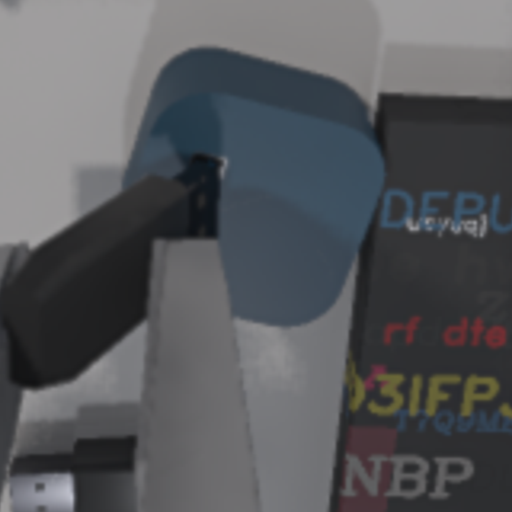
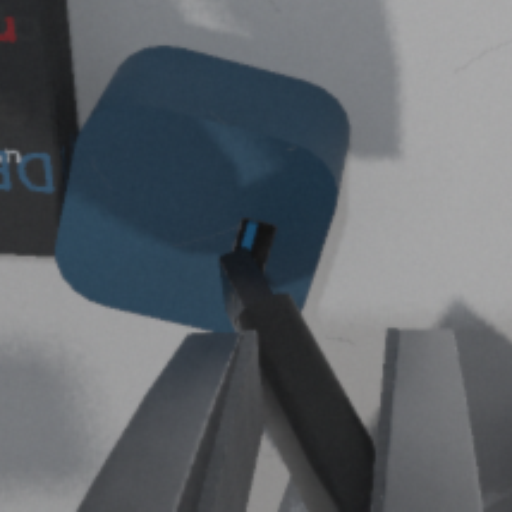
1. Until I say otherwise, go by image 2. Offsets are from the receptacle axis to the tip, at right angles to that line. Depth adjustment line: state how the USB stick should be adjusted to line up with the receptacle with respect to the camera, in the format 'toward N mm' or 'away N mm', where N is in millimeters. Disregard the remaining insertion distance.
toward 1.4 mm

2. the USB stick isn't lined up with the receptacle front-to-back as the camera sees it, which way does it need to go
forward, toward the camera

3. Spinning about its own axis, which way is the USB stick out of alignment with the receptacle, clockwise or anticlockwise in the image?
It's out anticlockwise.

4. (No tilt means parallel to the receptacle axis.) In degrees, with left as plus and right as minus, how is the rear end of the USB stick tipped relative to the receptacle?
-33°

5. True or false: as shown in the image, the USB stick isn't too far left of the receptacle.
False

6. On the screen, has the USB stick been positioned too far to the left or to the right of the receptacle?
It has been positioned too far to the left.
